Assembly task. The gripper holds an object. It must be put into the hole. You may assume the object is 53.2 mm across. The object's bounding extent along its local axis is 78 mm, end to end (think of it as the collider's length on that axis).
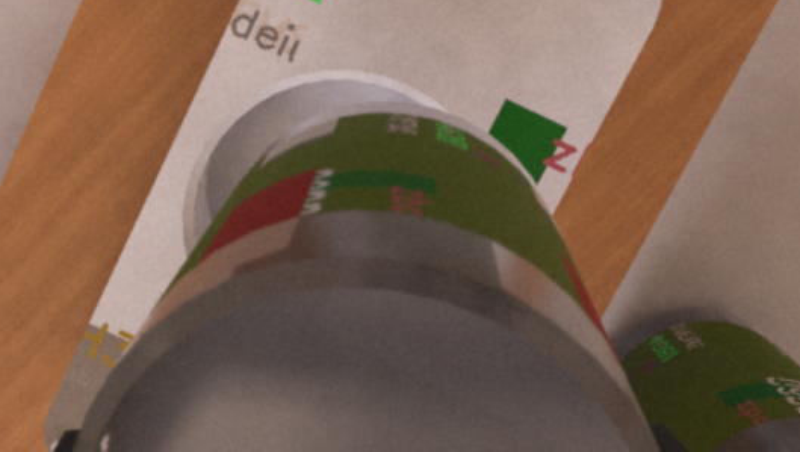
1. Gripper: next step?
Swing the object's back end 6° right, pivoting on its leading end. Move the object 6.9 mm left and 1.7 mm to the far side. Then slide it straight in.
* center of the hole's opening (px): [339, 225]
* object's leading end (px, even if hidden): [386, 263]
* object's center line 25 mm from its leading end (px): [381, 323]
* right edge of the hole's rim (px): [484, 200]
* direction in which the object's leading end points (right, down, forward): [0.13, -0.16, 0.98]
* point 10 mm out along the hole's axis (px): [341, 241]
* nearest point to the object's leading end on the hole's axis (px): [345, 281]
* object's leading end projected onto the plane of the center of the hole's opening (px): [373, 210]
